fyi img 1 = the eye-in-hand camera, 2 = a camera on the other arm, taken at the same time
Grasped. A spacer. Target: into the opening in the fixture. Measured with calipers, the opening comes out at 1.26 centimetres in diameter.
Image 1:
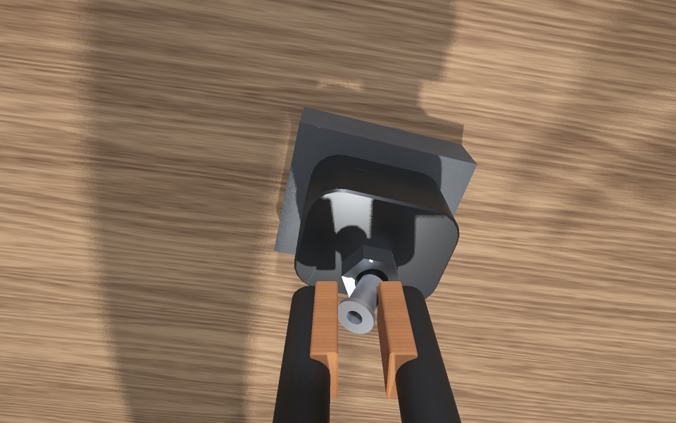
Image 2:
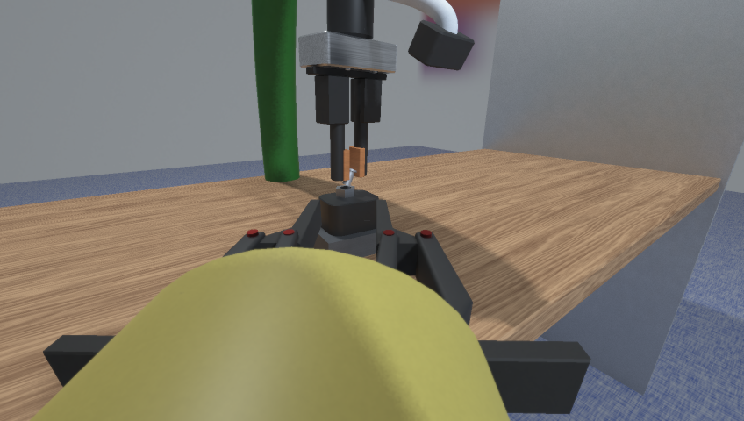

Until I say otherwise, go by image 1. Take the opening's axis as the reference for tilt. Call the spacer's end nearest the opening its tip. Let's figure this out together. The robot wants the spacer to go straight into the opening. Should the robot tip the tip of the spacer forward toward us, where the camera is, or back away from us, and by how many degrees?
Forward toward us, 5 degrees.
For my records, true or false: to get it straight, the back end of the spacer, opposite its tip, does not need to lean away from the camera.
False
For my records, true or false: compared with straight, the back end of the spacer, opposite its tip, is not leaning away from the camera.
True
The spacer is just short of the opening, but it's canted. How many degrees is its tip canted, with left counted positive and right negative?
-23°
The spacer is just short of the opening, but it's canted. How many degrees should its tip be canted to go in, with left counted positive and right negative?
+23°
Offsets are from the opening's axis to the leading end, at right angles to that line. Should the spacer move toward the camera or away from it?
away
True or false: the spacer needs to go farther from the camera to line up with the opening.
True
